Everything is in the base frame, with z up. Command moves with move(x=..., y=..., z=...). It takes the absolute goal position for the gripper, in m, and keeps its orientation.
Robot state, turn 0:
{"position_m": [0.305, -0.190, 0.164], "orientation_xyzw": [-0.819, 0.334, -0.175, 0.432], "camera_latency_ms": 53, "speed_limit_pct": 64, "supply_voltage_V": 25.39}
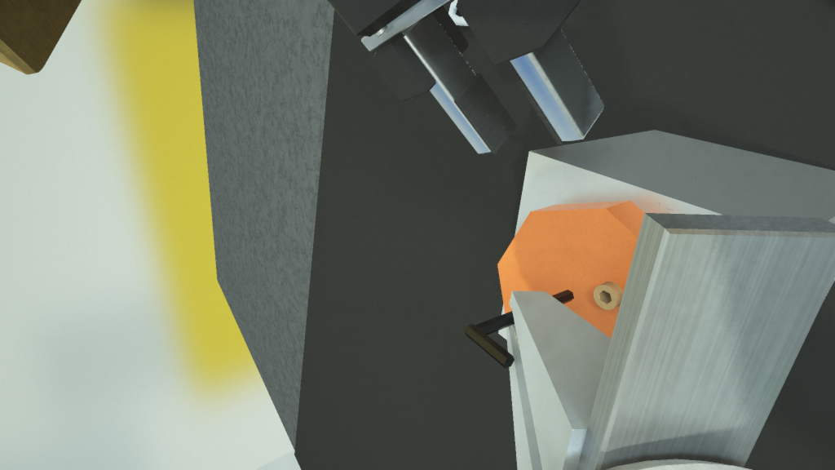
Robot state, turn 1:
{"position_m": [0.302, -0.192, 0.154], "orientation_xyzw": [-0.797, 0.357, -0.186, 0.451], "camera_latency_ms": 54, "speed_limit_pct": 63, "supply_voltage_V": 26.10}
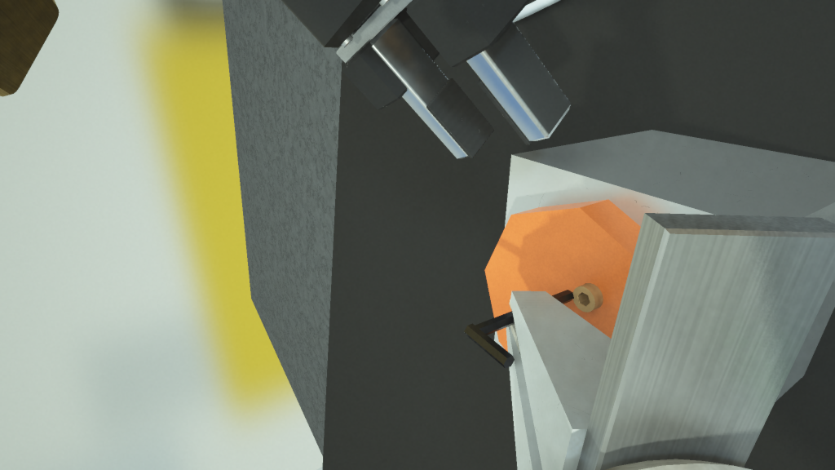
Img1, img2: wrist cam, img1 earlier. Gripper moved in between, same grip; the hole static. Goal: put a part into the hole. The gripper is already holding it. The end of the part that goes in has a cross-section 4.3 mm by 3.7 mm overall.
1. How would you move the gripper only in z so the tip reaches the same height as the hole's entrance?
move(x=0.302, y=-0.192, z=0.152)
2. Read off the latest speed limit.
63%
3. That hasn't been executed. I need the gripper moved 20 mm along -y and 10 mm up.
move(x=0.302, y=-0.212, z=0.164)
